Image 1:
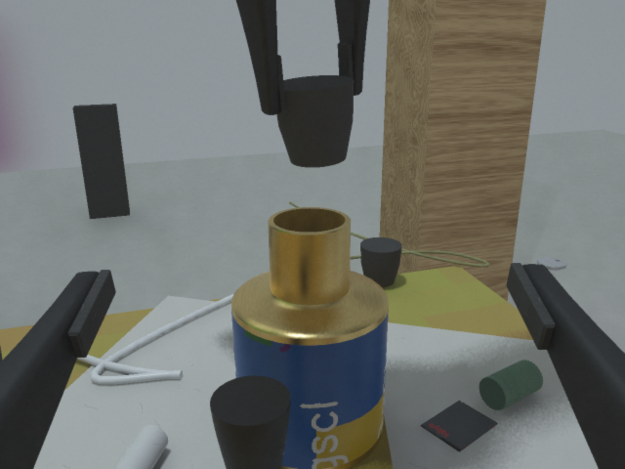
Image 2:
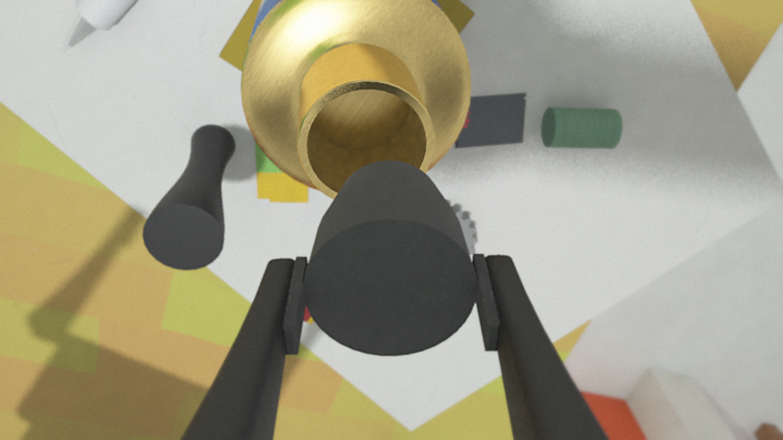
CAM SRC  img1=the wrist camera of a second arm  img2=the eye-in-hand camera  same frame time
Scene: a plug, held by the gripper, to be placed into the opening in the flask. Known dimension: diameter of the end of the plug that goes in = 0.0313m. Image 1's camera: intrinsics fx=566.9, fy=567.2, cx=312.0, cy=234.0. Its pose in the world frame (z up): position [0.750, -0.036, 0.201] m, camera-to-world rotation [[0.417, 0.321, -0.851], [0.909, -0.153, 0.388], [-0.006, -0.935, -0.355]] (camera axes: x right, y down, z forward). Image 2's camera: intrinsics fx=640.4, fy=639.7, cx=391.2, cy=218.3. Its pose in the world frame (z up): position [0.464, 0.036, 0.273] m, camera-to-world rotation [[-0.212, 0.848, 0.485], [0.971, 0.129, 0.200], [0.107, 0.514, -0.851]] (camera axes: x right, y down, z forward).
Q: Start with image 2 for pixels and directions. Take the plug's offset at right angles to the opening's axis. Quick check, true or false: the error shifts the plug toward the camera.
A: False
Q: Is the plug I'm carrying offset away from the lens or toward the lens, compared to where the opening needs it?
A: It's offset away from the lens.
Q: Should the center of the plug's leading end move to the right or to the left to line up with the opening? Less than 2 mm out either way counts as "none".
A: left
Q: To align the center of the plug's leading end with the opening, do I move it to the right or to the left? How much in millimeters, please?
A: left, 2.6 mm
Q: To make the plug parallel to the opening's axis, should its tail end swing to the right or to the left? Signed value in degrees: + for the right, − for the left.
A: 6
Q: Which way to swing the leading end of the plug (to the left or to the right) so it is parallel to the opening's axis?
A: left
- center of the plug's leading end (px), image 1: [318, 158]
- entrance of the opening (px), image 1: [309, 219]
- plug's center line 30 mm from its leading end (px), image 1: [313, 87]
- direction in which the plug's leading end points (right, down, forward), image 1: [0.07, 0.91, 0.42]
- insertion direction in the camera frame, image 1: [0.01, 0.93, 0.36]
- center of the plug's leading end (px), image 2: [389, 206]
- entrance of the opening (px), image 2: [367, 147]
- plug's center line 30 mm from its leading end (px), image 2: [390, 286]
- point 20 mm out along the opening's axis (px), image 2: [373, 181]
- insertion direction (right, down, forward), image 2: [-0.11, -0.51, 0.85]
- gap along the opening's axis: 27.7 mm
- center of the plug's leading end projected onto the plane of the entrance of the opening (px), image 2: [378, 155]
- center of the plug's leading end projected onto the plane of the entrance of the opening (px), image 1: [318, 219]
